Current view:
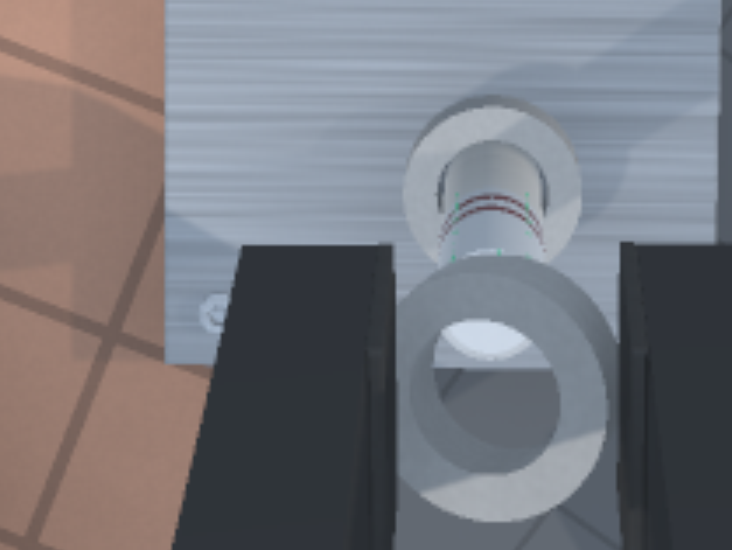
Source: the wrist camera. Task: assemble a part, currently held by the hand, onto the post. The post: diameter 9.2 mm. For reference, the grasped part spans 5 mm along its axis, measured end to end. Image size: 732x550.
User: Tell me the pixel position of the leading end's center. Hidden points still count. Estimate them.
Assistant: [506, 373]
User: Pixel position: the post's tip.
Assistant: [490, 308]
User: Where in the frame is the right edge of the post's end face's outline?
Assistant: [536, 308]
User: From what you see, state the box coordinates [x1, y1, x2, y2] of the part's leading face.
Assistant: [390, 252, 624, 493]
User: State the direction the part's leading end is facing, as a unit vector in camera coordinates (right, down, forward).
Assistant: [0.28, -0.06, 0.96]
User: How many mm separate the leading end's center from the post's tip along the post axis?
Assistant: 28 mm
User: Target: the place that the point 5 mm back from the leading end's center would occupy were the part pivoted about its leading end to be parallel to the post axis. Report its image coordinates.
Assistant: [506, 399]
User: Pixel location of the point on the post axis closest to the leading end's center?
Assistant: [488, 439]
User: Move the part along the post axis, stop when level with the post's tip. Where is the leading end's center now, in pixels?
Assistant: [505, 251]
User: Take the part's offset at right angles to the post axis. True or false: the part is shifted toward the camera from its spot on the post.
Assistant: True
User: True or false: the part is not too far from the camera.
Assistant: True
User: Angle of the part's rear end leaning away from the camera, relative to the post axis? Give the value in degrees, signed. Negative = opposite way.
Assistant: -1
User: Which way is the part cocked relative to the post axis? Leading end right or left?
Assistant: right
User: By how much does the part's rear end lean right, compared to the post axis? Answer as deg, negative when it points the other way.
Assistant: -16
